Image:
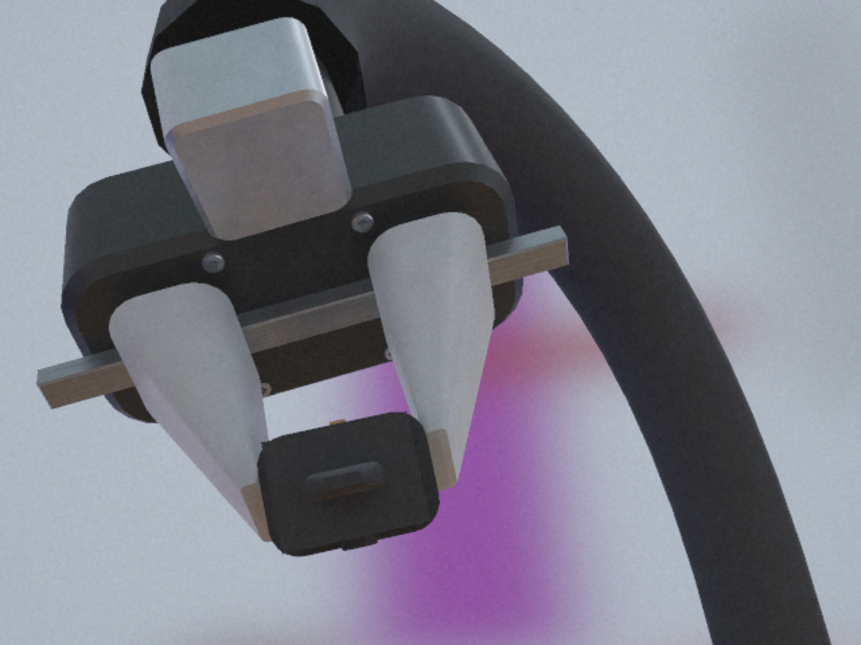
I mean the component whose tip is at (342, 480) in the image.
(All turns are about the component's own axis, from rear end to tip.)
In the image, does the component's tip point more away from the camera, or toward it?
toward
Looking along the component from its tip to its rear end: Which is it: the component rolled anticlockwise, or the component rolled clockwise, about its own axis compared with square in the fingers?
clockwise
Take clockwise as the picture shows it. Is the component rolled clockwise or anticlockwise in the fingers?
clockwise
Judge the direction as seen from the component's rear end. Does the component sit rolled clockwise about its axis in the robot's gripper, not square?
no
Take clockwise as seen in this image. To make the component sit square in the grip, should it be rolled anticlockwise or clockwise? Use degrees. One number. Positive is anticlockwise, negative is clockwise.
4
